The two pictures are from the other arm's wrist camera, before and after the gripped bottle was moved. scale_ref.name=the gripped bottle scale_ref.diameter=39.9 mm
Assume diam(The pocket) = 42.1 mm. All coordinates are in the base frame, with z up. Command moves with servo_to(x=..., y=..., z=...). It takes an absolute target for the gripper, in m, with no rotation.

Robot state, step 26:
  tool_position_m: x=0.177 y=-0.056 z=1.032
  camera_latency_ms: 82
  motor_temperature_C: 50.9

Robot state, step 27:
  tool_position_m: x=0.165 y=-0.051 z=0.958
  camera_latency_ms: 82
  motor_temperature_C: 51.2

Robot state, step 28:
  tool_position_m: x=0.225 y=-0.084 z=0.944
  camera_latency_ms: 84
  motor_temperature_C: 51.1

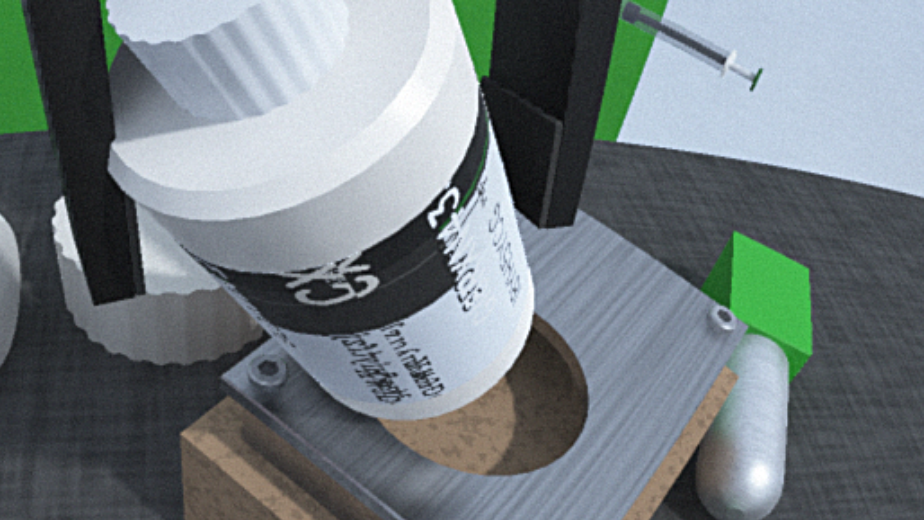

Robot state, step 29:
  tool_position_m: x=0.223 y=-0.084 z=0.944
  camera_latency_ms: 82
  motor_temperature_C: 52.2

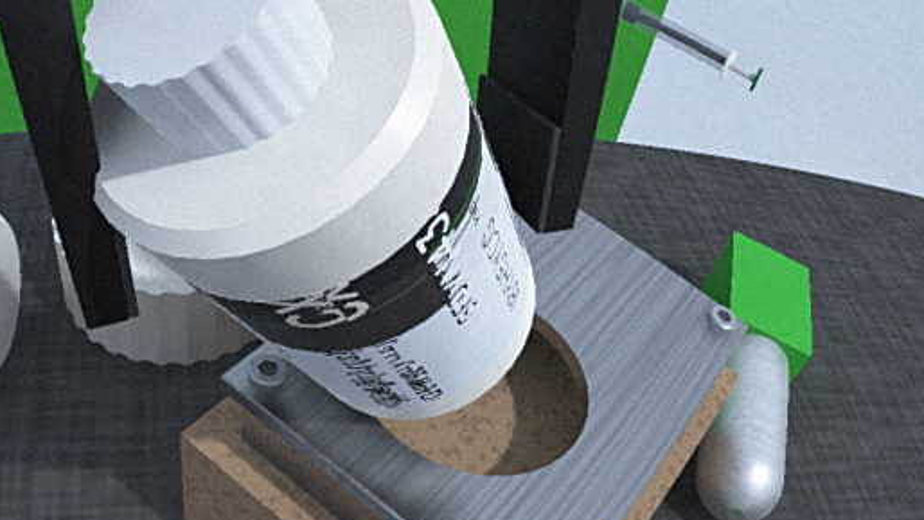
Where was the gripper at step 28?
x=0.225 y=-0.084 z=0.944
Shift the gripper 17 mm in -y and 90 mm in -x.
servo_to(x=0.133, y=-0.101, z=0.944)
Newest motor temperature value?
52.2 C
